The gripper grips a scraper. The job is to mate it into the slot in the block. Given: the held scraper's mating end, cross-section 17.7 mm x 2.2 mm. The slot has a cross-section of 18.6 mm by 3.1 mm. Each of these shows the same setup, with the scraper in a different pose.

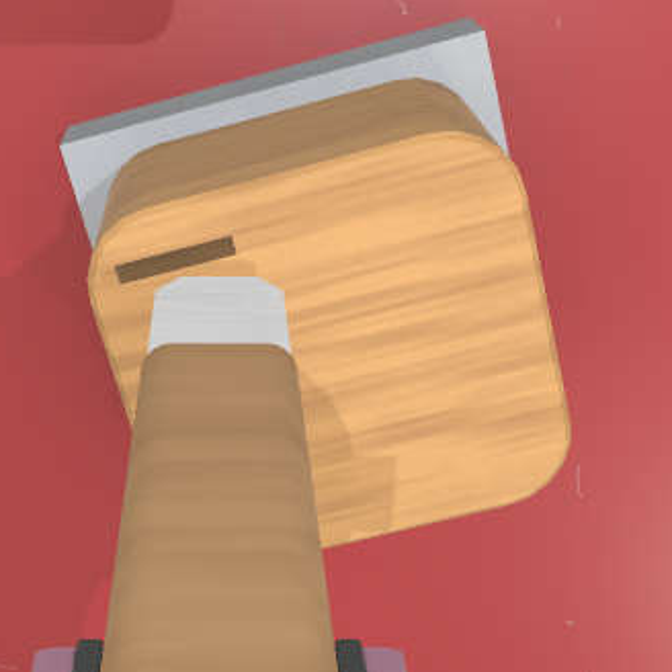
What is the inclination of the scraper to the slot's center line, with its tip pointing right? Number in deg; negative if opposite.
0

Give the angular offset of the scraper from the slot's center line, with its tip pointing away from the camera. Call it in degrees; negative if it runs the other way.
0

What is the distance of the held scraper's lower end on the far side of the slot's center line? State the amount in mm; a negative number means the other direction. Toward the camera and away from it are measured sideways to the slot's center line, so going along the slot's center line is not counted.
-2
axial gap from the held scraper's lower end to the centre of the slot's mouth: 14 mm

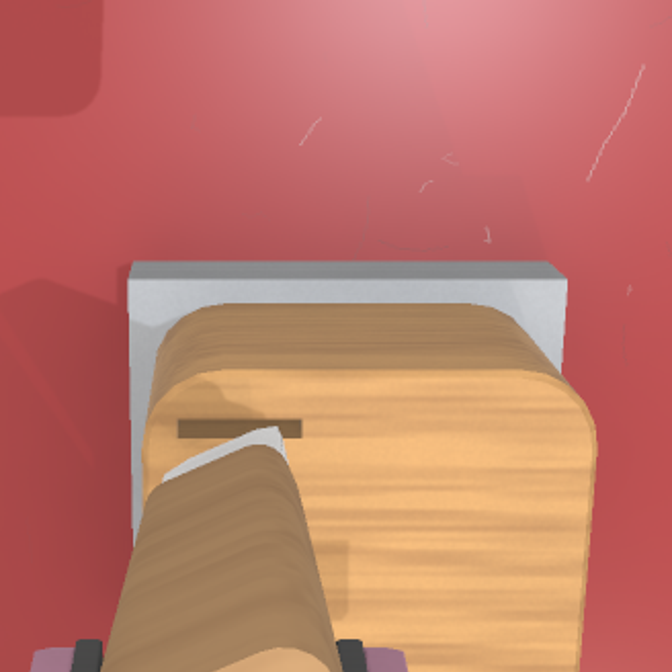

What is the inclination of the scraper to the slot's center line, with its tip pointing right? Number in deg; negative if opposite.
0

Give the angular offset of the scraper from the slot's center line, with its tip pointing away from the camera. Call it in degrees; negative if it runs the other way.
9

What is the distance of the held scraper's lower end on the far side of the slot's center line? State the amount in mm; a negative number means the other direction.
2
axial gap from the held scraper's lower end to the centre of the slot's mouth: 2 mm

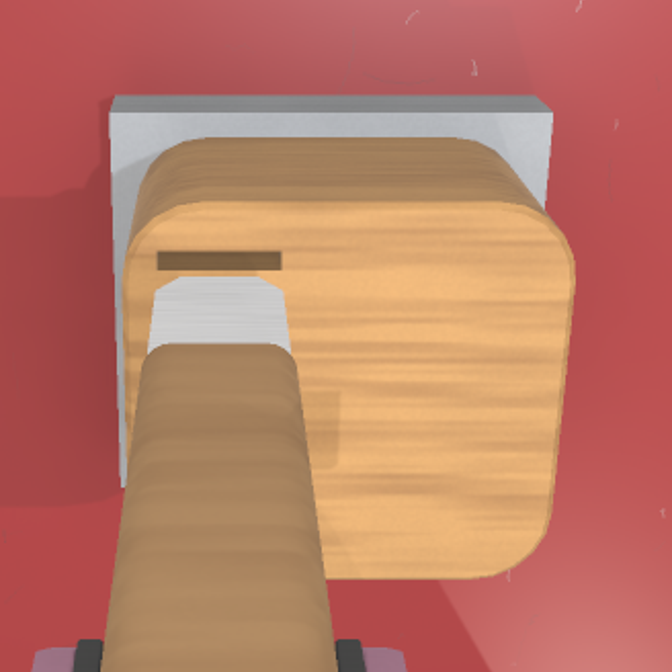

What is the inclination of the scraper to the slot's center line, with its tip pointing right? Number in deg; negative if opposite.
0

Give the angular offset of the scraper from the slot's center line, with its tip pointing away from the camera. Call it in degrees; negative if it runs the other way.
0

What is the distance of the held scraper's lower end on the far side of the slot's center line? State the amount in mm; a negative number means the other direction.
0
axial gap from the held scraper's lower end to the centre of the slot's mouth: 9 mm

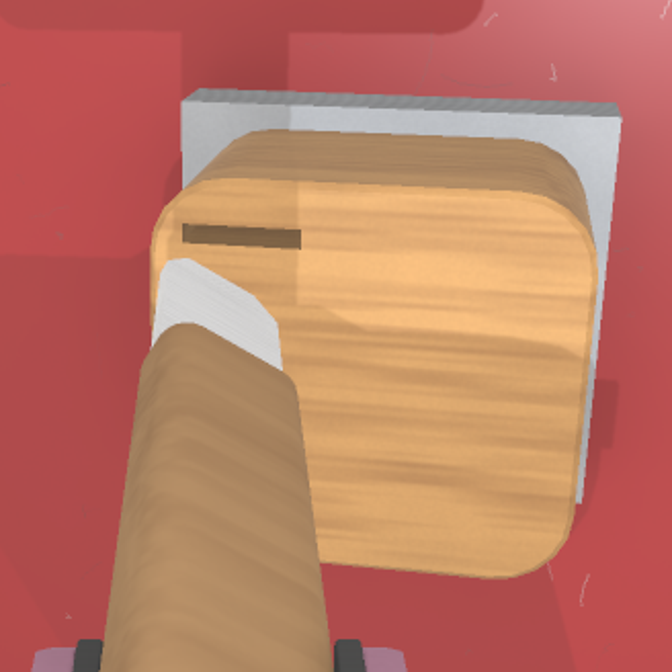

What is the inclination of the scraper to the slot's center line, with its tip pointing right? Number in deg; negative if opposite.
-11

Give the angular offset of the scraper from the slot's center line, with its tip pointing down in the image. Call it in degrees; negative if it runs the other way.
-2

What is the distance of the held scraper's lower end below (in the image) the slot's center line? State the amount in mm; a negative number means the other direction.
2
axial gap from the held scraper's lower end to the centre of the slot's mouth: 17 mm

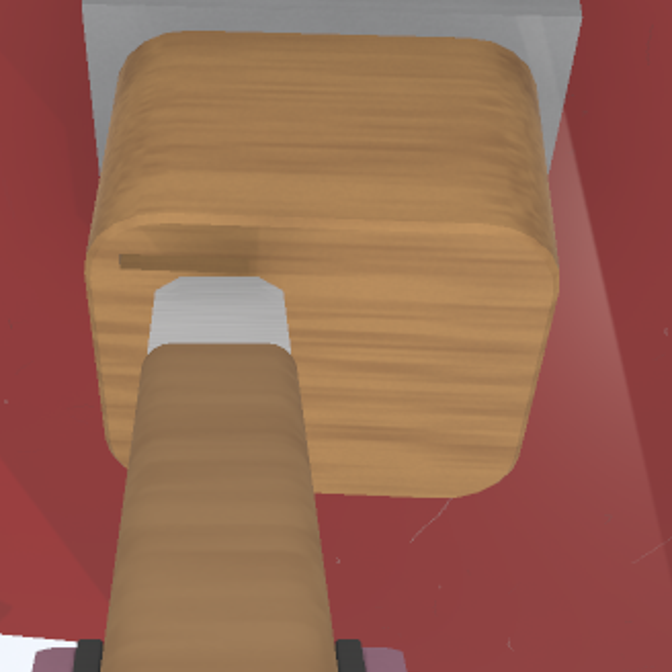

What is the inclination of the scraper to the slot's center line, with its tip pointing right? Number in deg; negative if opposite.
-1

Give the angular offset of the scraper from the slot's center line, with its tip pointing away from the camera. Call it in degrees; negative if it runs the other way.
27

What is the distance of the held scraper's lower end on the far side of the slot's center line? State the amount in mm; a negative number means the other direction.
2
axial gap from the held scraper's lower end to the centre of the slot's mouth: 1 mm

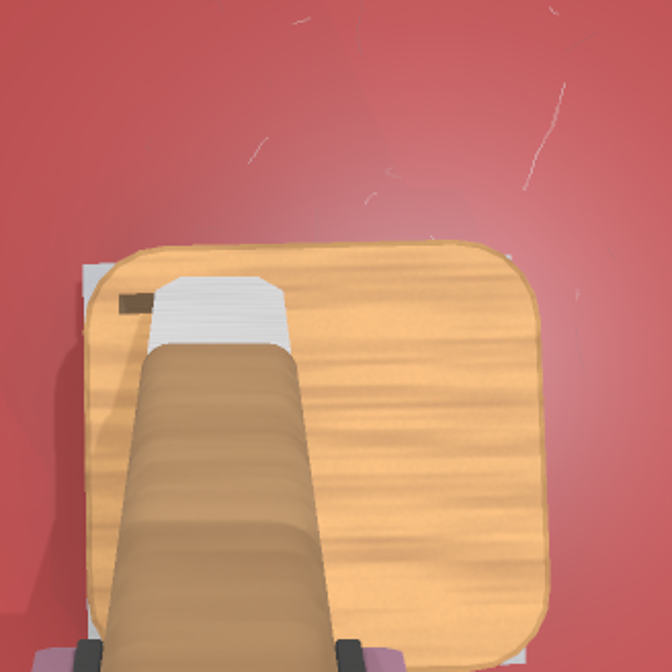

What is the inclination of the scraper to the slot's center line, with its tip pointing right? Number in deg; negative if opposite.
-1

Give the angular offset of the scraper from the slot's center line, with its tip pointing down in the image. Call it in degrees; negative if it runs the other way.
-27

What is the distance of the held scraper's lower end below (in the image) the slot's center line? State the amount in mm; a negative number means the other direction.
-2

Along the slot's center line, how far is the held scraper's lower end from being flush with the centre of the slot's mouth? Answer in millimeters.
Unclear from nearly end-on: roughly 0 to 21 mm. A look from the side would help.

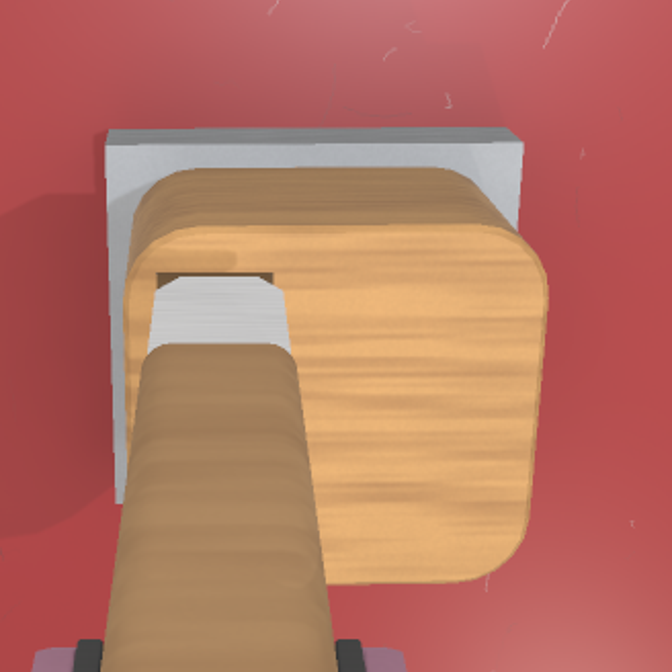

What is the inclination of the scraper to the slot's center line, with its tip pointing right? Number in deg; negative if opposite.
2

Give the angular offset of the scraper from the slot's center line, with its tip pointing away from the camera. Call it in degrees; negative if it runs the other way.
-2

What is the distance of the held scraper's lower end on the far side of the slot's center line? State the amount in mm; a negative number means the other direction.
-6
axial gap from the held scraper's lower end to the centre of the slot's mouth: 20 mm

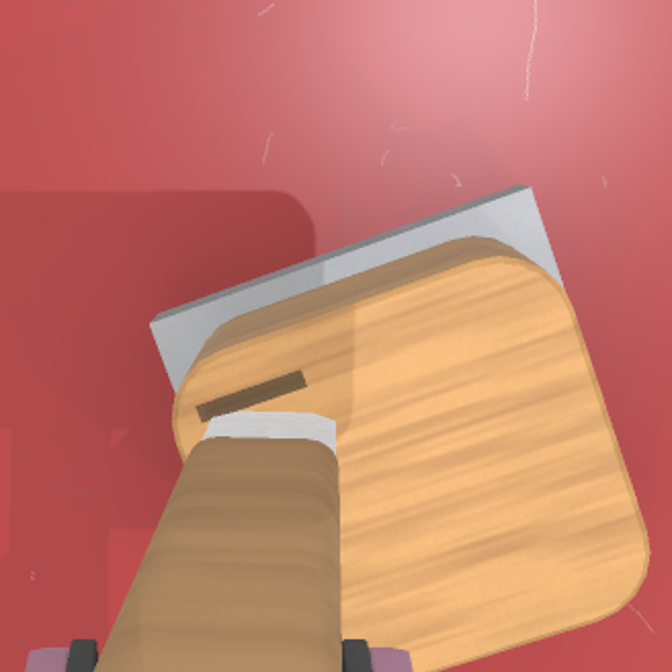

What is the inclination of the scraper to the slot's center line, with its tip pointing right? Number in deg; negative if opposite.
0

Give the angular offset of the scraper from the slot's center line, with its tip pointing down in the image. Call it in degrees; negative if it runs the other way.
0

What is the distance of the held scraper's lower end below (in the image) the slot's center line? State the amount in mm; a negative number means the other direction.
-2

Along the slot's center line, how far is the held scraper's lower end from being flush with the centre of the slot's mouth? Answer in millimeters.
Unclear from nearly end-on: roughly 14 to 38 mm. A look from the side would help.
